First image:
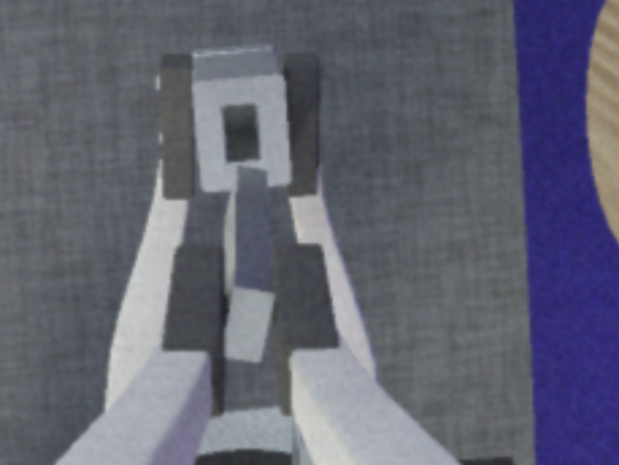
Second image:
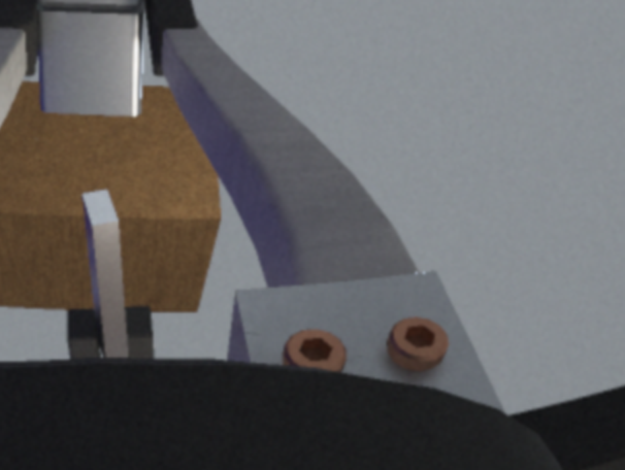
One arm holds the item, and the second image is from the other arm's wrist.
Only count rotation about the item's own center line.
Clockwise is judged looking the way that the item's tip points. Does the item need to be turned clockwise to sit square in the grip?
No
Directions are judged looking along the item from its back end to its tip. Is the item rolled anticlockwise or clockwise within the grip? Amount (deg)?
Clockwise, 12°
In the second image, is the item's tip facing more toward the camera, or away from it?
Toward
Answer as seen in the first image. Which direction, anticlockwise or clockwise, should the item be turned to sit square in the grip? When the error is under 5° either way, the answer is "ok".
Anticlockwise
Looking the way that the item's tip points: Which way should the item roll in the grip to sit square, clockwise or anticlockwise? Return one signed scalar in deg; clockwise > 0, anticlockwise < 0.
-12
